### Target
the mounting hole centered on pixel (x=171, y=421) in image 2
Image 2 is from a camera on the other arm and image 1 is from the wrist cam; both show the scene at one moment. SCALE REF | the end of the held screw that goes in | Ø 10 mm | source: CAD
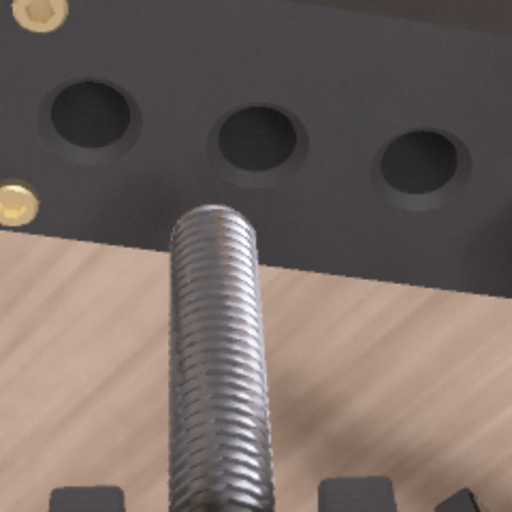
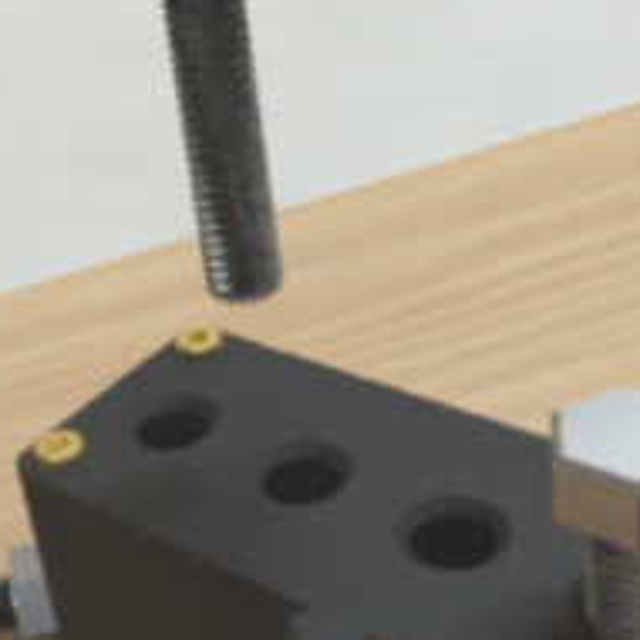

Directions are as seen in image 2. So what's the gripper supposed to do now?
Shift the held screw 12.6 mm to the left and 8.8 mm further from the camera. Then push it straight in.
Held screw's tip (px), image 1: [212, 237]
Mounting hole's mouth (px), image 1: [90, 121]
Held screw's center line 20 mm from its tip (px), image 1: [216, 355]
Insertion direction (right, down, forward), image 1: [-0.02, -0.53, 0.85]
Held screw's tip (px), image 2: [245, 285]
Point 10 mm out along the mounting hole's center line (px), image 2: [159, 361]
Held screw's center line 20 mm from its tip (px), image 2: [224, 141]
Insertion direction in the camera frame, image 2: [0.19, 0.87, 0.46]
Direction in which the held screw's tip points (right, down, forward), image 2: [0.19, 0.87, 0.46]
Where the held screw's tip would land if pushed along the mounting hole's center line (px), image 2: [269, 444]
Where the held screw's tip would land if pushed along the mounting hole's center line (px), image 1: [208, 121]
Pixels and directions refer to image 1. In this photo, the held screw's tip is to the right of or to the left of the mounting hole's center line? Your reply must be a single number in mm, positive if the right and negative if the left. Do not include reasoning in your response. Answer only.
15.3
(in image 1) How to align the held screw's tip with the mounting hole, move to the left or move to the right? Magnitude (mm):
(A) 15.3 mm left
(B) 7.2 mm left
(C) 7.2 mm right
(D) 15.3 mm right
A
